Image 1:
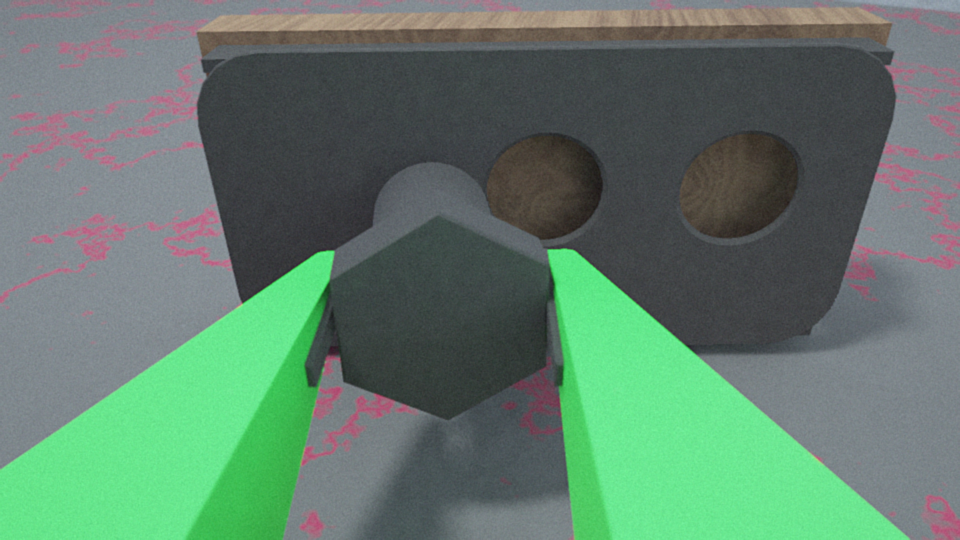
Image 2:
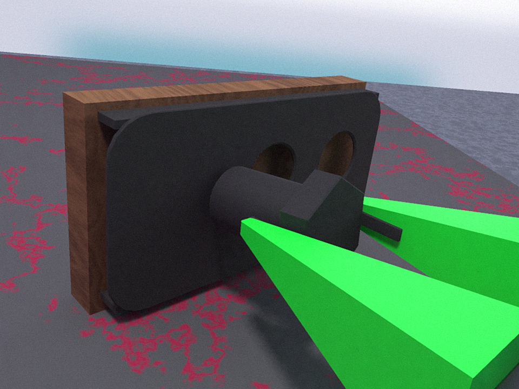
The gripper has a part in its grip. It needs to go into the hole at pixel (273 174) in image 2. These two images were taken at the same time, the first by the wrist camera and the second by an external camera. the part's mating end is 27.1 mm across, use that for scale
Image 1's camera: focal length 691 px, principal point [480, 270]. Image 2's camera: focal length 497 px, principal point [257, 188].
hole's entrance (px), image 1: [544, 192]
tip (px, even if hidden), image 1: [431, 214]
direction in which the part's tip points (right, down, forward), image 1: [-0.10, -0.45, 0.89]
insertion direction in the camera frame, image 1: [0.01, -0.53, 0.85]
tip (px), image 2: [229, 197]
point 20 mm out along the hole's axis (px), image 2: [306, 190]
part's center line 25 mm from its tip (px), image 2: [277, 214]
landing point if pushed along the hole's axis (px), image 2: [225, 194]
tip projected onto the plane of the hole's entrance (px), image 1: [432, 209]
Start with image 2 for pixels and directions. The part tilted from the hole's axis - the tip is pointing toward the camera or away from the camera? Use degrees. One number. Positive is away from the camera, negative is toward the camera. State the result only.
-3
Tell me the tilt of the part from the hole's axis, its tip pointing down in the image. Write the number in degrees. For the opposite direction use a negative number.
8
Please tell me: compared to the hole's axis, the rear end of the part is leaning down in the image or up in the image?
up
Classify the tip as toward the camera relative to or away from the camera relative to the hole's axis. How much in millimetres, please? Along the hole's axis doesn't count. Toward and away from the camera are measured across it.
21.3 mm toward
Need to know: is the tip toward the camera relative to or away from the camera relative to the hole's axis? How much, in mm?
21.3 mm toward
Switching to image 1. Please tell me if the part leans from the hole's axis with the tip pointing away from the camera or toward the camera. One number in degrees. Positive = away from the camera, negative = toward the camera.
5
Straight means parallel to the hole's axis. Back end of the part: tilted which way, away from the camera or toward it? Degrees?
Toward the camera, 5°
